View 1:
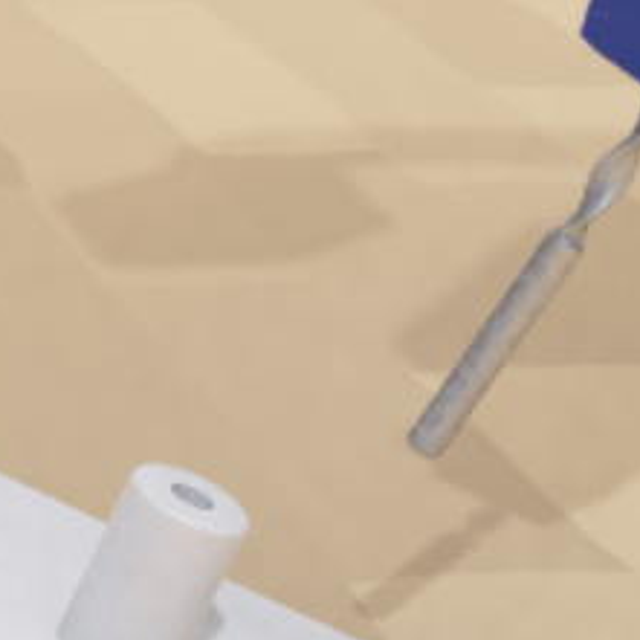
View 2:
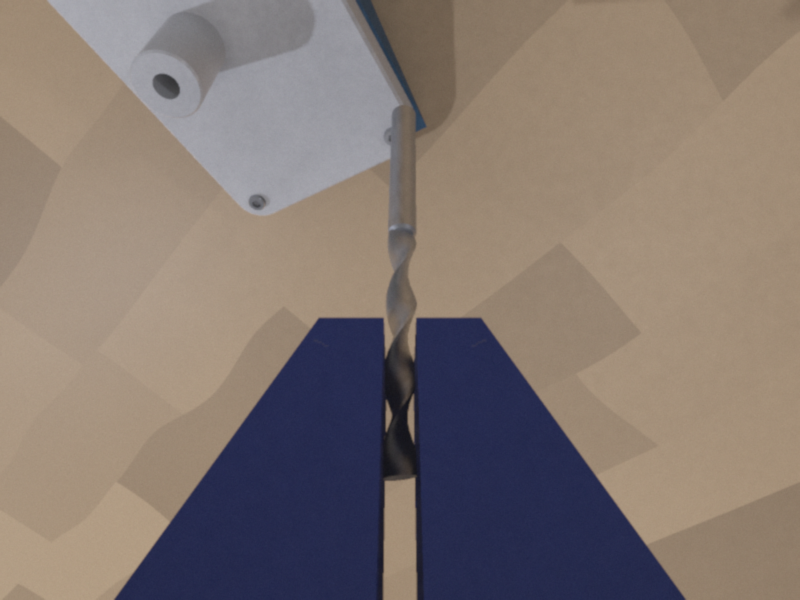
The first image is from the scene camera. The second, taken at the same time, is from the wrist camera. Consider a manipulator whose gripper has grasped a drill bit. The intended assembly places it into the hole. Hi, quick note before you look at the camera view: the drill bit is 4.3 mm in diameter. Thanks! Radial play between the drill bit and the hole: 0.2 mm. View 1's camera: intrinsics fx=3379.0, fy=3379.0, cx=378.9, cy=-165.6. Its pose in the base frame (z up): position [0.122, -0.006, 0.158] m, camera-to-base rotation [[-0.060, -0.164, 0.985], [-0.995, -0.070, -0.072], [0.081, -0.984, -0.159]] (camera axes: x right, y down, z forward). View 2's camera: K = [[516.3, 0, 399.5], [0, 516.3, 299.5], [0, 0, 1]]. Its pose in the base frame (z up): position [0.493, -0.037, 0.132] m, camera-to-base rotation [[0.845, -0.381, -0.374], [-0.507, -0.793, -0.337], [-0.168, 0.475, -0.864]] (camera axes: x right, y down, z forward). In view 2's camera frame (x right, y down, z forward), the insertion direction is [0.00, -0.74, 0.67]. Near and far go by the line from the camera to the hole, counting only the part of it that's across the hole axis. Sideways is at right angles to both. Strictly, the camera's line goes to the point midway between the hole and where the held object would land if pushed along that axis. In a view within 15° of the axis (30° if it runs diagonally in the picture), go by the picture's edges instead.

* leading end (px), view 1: [422, 448]
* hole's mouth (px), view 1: [192, 496]
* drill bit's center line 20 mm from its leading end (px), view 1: [523, 303]
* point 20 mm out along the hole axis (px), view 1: [280, 319]
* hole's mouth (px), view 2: [166, 86]
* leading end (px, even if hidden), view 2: [403, 113]
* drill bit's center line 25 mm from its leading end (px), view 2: [402, 215]
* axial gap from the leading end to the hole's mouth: 2.9 mm
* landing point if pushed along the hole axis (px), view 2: [403, 106]
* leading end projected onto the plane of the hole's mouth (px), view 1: [410, 470]
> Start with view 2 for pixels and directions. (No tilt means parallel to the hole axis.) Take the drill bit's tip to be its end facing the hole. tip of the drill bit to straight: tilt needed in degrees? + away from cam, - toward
+8°
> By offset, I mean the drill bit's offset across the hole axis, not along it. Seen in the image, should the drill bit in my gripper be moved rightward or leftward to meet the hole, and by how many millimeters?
Leftward, 40.2 mm
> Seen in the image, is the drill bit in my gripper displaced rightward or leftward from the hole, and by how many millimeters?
Rightward, 40.2 mm
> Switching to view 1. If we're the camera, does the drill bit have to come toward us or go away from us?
toward us
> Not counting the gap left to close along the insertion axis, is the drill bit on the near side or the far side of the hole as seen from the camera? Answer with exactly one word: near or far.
far
